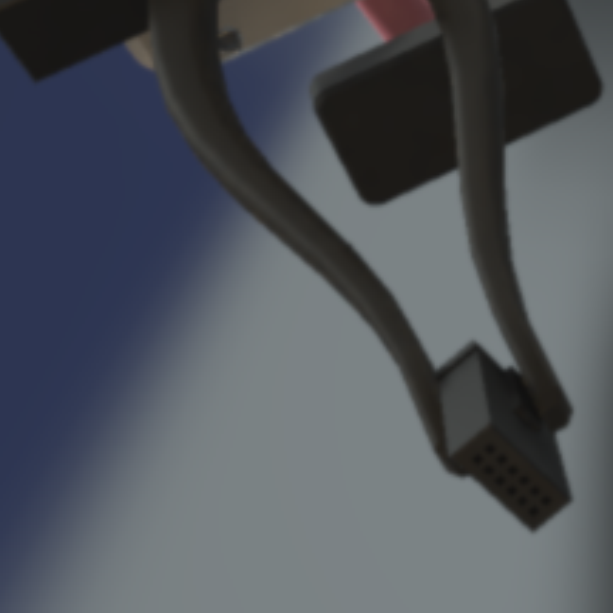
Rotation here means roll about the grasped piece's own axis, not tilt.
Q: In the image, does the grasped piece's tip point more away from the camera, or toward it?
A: toward

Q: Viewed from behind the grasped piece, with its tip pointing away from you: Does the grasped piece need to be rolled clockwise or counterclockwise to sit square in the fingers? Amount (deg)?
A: 17° counterclockwise

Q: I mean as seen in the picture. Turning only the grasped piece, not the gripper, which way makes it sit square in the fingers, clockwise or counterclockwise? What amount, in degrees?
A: 17° clockwise
